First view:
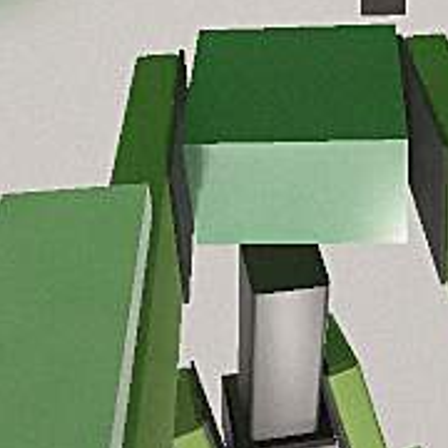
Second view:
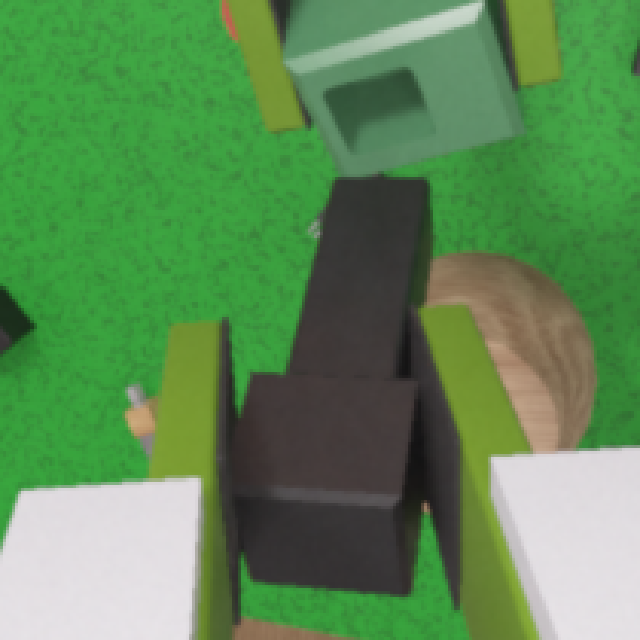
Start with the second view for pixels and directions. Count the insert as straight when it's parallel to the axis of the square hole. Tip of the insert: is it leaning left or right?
Right.

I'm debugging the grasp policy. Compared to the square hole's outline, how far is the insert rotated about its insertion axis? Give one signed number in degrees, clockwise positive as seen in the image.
14°

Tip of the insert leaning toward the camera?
No

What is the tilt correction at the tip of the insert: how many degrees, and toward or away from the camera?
4° toward the camera

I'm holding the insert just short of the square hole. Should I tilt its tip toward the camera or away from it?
Toward the camera.

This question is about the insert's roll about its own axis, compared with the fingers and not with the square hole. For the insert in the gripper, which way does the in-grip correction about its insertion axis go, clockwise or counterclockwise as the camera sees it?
clockwise

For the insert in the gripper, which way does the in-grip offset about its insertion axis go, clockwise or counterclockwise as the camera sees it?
counterclockwise

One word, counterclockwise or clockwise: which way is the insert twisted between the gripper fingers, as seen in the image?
counterclockwise

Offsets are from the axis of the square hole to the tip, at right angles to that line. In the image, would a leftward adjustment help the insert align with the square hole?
Yes

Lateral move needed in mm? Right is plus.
-0.7 mm

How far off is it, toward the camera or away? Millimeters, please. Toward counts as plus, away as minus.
-1.9 mm

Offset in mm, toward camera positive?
-1.9 mm

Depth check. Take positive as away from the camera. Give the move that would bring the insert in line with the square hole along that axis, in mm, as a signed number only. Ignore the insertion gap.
-1.9
